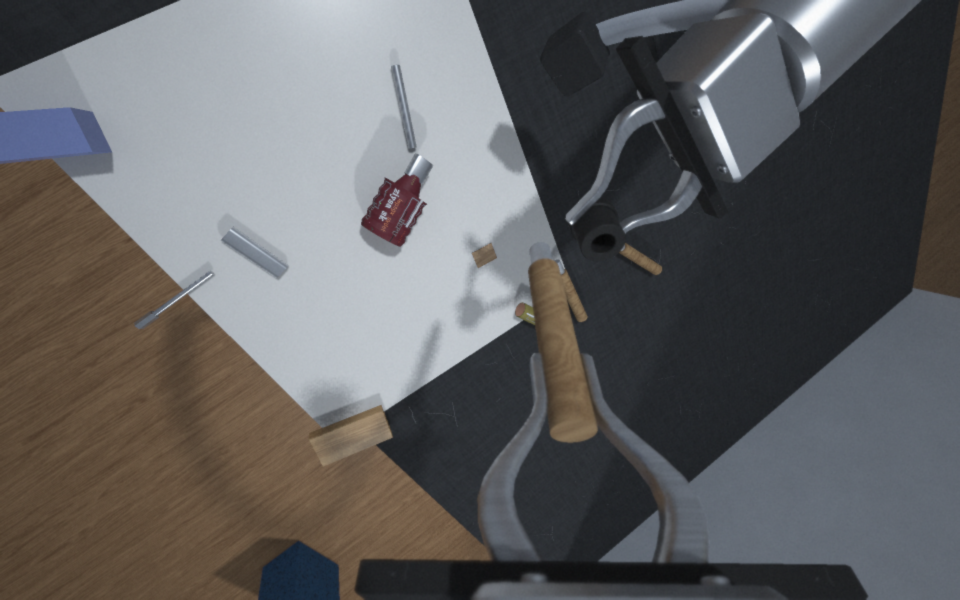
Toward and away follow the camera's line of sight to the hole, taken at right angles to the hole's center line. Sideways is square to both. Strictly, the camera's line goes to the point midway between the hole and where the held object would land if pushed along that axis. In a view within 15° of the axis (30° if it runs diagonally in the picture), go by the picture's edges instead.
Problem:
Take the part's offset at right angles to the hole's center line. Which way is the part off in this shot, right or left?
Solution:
It's off to the left.

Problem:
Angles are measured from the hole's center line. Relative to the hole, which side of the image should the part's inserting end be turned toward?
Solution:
Left
